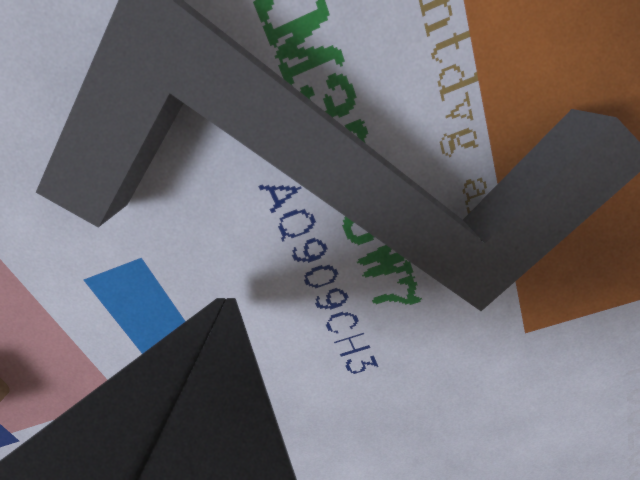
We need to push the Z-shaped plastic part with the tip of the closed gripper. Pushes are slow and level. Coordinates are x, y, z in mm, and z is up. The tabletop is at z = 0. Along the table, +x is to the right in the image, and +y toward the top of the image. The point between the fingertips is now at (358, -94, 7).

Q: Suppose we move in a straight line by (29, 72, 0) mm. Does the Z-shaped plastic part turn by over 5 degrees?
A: Yes.
